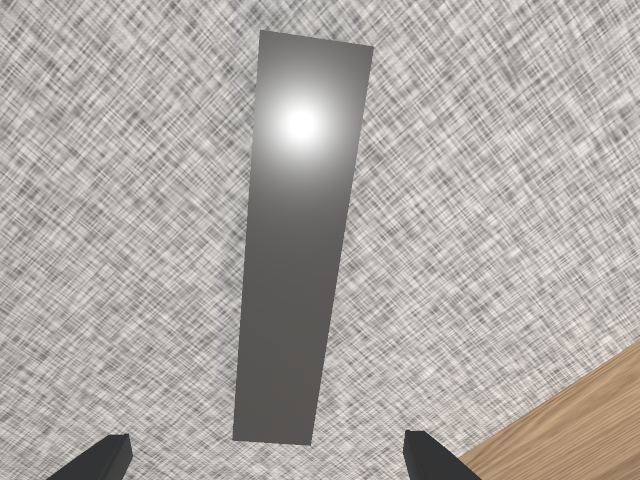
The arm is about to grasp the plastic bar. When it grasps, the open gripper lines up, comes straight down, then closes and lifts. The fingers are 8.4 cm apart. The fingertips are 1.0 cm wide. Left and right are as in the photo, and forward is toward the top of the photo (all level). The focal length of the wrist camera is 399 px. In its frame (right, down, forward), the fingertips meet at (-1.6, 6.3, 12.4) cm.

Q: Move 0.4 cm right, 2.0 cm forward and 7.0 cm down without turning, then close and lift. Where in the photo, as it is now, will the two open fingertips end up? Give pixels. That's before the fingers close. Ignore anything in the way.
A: (195, 281) and (379, 282)

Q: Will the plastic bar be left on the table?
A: Yes
